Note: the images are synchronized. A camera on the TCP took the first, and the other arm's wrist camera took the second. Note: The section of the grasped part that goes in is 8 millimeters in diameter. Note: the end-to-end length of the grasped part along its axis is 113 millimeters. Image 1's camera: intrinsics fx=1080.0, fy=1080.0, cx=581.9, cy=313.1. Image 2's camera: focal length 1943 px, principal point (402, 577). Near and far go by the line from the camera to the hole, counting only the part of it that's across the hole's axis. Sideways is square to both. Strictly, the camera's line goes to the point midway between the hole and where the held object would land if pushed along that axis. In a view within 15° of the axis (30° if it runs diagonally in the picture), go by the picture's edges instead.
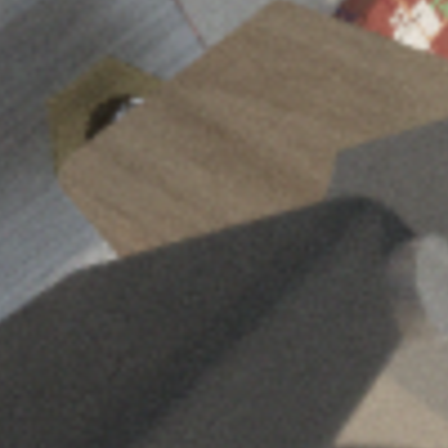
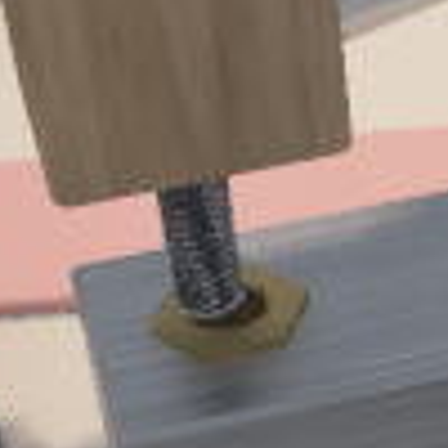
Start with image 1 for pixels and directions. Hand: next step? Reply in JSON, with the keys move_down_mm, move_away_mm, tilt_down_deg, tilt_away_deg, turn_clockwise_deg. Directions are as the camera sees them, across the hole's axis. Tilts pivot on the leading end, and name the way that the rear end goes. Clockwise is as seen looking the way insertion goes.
{"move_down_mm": 1.6, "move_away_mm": -1.2, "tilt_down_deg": 0, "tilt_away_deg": 0, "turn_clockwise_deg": 0}
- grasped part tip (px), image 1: (141, 128)
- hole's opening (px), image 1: (122, 133)
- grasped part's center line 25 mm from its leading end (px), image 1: (256, 192)
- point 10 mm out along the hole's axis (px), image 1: (165, 157)
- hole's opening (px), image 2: (228, 305)
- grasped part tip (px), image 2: (210, 299)
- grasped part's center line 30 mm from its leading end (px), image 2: (169, 47)
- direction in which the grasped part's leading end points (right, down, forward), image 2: [0.07, 0.75, 0.66]
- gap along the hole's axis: 1.0 mm
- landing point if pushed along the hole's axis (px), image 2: (211, 307)
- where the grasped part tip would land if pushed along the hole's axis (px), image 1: (137, 126)
